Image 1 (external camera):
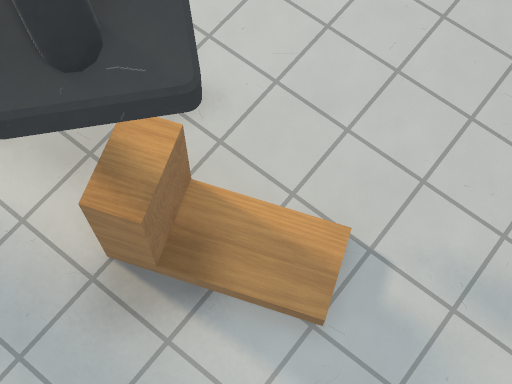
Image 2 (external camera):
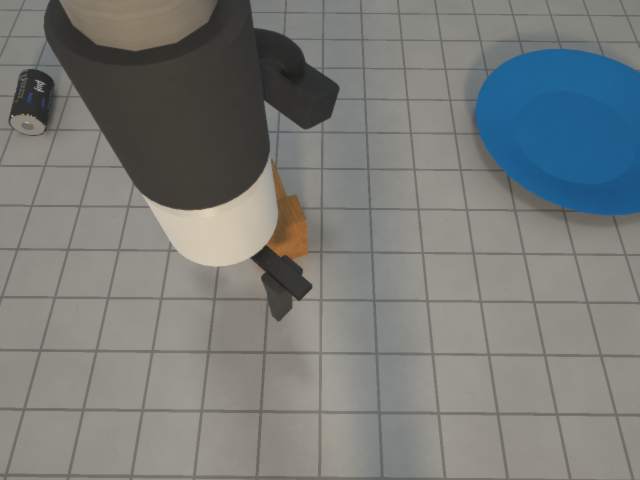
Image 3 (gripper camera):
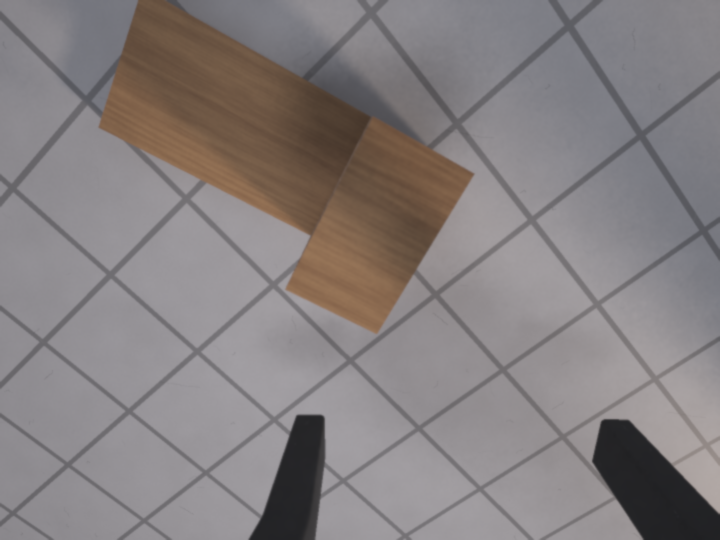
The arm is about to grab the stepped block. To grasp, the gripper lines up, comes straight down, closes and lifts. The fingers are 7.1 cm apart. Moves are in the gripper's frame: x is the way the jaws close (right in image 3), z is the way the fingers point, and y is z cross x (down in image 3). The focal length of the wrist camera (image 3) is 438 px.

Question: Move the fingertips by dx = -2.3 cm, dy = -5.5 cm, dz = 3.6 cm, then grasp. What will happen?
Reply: It's held firmly, and lifts cleanly.
